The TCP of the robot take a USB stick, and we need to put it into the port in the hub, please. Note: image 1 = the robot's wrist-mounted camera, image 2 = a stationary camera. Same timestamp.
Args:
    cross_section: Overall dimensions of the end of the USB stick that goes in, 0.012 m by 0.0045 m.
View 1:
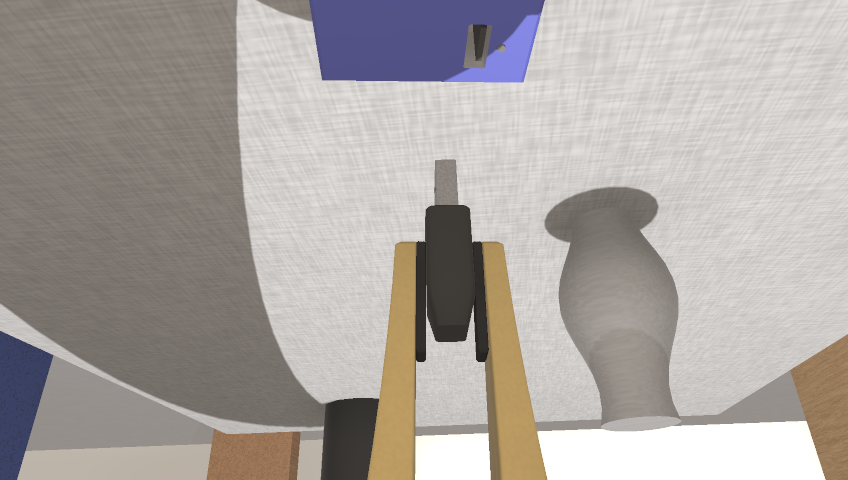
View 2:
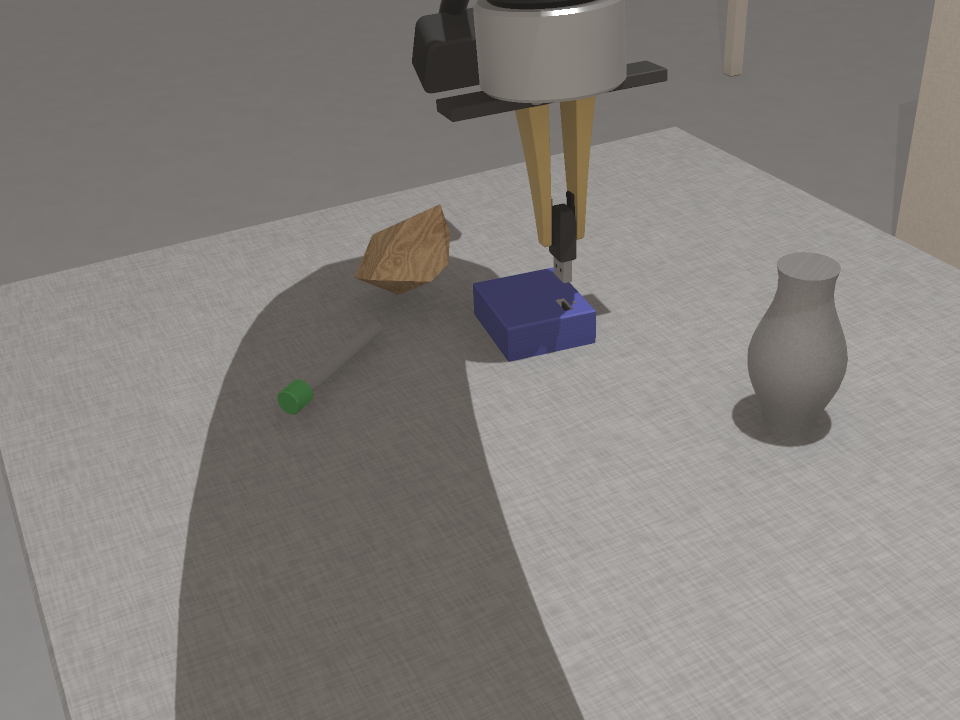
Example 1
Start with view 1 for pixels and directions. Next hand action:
Roll the USB stick 2 degrees clockwise, as seen from its tail end. Shift the USB stick 9.0 mm right and 13.5 mm toward the camera. Then push it straight in.
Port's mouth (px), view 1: (477, 47)
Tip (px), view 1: (444, 175)
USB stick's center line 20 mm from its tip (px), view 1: (448, 255)
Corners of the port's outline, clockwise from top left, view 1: (469, 24), (492, 24), (484, 68), (463, 68)
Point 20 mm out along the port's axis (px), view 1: (483, 117)
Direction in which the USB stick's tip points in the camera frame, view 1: [-0.02, -0.88, 0.48]
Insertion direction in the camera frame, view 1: [-0.02, -0.88, 0.48]
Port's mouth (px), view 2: (564, 304)
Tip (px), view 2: (562, 277)
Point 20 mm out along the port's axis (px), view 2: (564, 269)
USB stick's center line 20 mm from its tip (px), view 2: (562, 240)
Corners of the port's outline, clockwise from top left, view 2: (555, 300), (564, 298), (573, 309), (564, 310)
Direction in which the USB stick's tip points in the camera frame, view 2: [0.04, 0.85, 0.53]
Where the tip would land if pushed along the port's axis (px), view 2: (562, 320)
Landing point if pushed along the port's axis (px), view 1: (441, 93)
